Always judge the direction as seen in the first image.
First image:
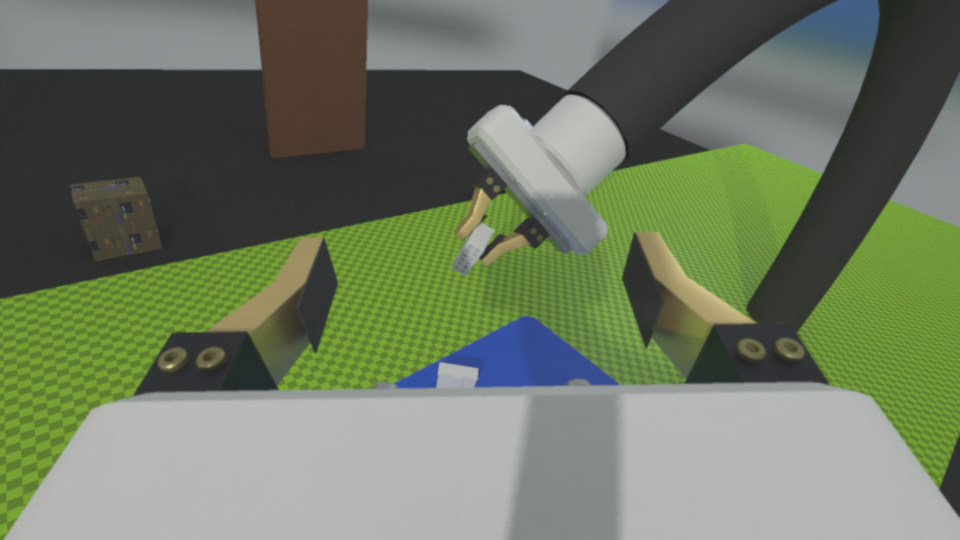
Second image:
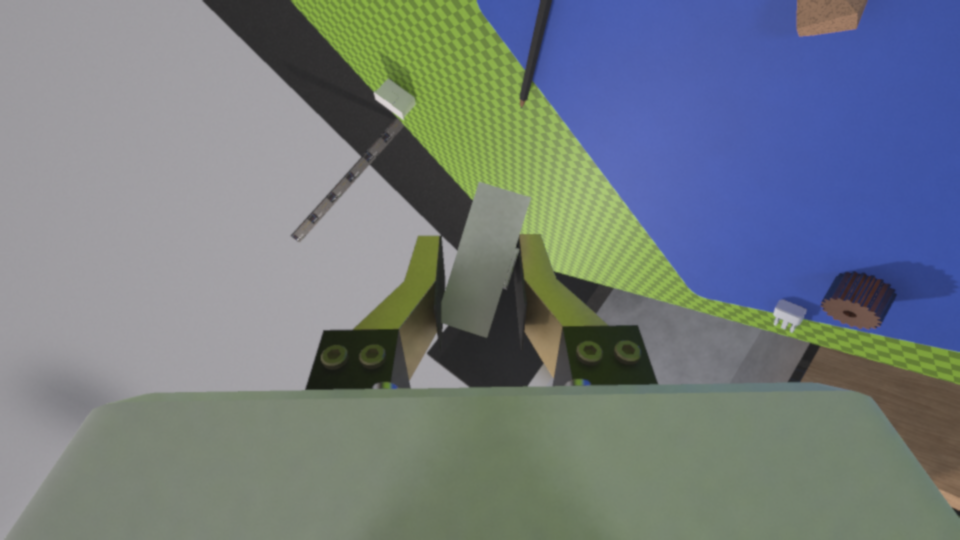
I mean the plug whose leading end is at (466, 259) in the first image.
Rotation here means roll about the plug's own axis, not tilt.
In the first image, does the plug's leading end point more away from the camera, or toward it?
Toward
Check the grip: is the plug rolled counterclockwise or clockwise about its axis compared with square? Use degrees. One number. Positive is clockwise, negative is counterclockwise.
-18
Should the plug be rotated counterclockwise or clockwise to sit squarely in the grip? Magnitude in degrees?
Clockwise, 18°
